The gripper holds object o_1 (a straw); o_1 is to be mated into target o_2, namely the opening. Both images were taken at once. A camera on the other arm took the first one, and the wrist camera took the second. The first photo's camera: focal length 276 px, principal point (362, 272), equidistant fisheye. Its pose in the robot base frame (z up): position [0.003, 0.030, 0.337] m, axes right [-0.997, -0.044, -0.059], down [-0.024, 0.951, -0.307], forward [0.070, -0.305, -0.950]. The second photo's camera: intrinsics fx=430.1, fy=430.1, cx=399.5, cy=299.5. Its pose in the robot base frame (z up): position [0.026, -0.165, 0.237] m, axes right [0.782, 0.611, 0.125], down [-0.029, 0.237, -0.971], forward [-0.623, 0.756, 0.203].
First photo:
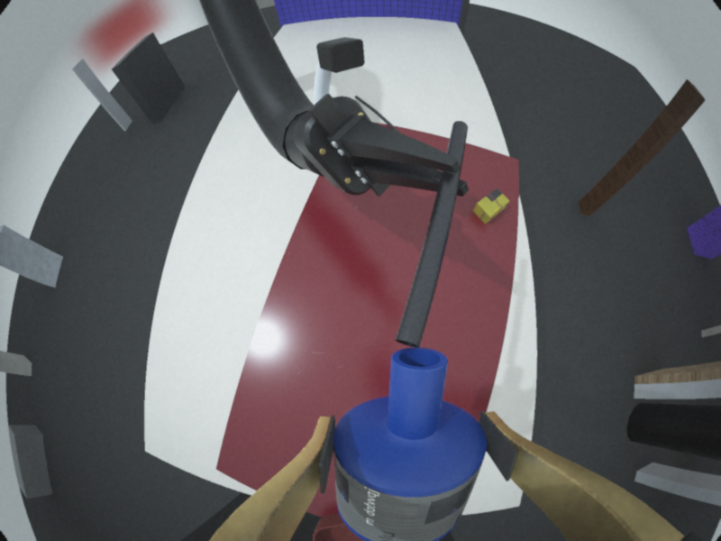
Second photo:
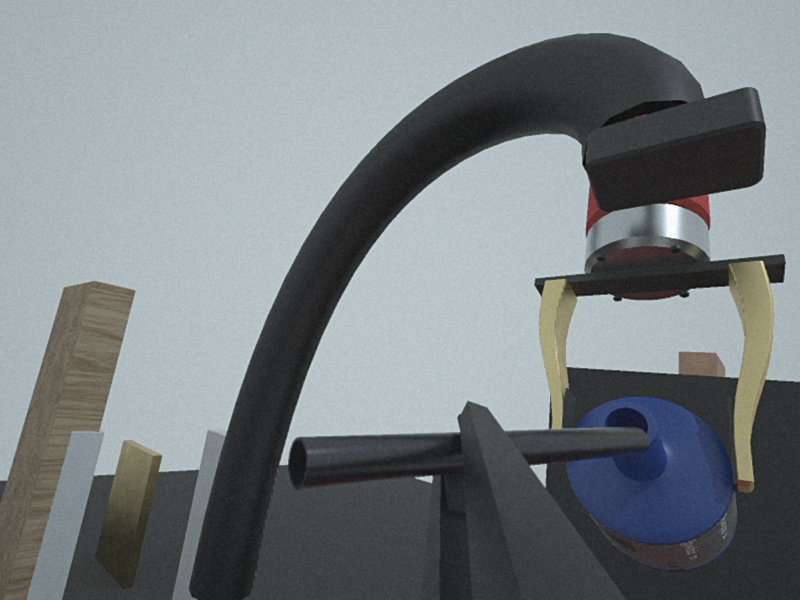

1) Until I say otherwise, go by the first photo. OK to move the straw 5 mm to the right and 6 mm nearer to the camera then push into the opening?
No. Tilt the straw's tail end 12.5 degrees to the left and 30.7 degrees nearer to the camera, pivoting on its leading end. Then make that move, and push it straight in.
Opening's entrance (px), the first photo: (419, 357)
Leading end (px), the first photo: (407, 343)
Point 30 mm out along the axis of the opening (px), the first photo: (425, 276)
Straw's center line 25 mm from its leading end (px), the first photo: (424, 285)
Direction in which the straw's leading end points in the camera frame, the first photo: [-0.33, 0.88, -0.34]
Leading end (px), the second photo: (635, 440)
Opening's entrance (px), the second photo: (625, 425)
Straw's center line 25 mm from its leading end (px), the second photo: (598, 442)
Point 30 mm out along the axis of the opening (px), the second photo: (610, 387)
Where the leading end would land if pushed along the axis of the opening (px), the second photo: (636, 443)
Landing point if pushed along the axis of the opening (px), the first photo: (406, 350)
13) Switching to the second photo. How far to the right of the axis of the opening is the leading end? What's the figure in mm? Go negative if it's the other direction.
1
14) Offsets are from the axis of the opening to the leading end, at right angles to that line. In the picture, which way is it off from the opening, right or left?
right
